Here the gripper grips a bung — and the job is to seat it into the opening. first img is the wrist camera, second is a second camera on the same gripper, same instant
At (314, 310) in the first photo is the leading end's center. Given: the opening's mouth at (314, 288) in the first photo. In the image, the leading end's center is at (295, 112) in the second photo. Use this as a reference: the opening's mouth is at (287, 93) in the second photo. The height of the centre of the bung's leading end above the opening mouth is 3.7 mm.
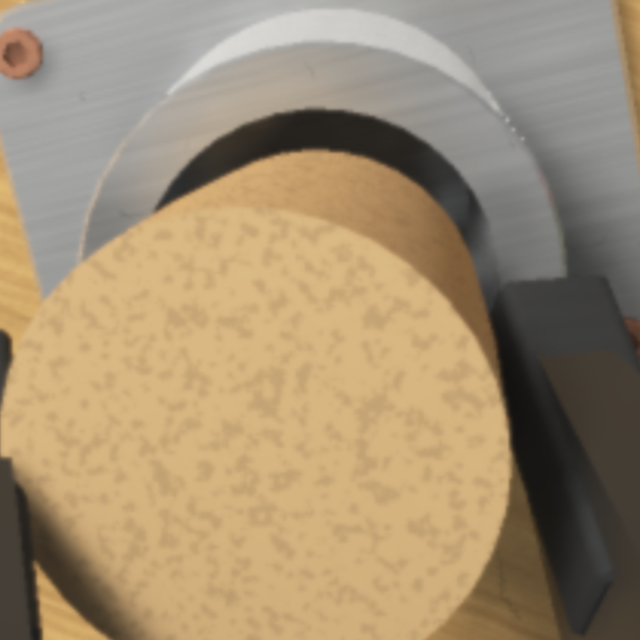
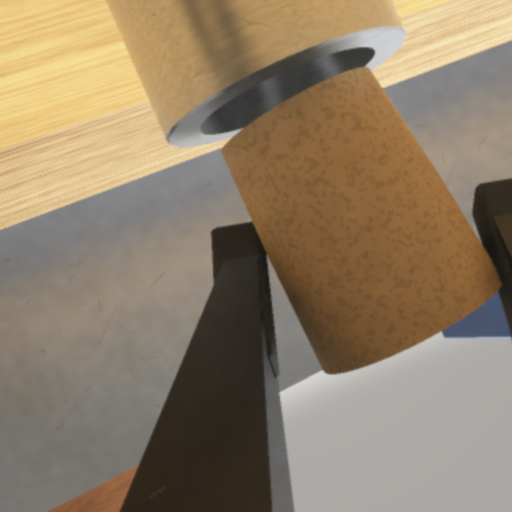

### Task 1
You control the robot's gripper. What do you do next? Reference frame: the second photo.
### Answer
Swing the bung's tail end 5 degrees to the left, pivoting on its leading end. Move the bung 0.0011 m away from the viewer. Then push it straight in.
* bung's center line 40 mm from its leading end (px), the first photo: (244, 458)
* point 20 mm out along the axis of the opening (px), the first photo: (308, 346)
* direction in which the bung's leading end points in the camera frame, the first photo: [0.27, -0.29, 0.92]
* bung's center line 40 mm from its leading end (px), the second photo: (409, 321)
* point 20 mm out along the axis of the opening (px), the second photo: (334, 201)
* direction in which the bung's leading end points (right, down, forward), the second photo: [-0.48, -0.88, 0.01]
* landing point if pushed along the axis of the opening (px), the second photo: (286, 92)
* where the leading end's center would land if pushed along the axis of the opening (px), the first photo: (315, 300)

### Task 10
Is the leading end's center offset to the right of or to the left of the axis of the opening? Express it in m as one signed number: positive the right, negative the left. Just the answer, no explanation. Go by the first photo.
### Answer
+0.0001
